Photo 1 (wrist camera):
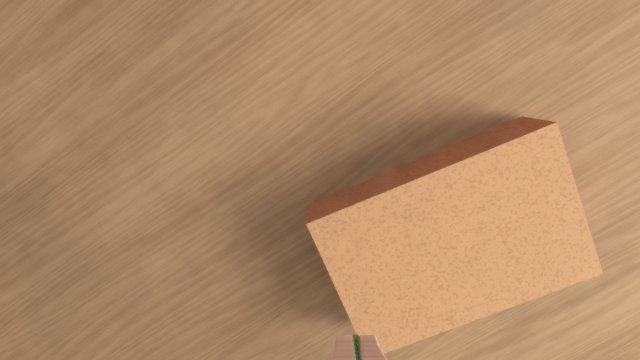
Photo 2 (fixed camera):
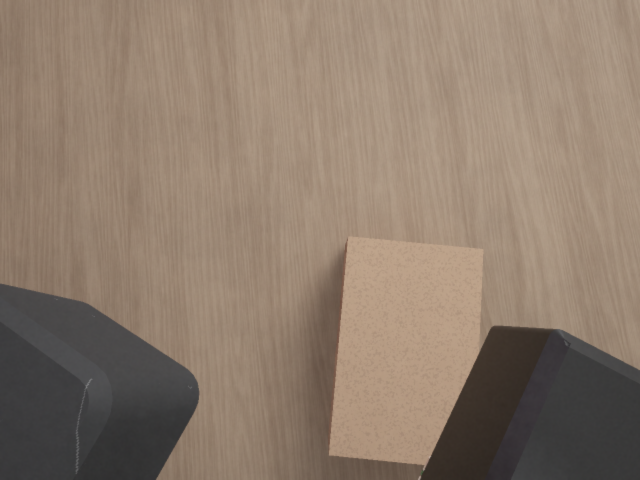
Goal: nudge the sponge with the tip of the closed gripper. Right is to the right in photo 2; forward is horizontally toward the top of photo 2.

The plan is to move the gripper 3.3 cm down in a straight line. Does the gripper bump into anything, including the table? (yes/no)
yes
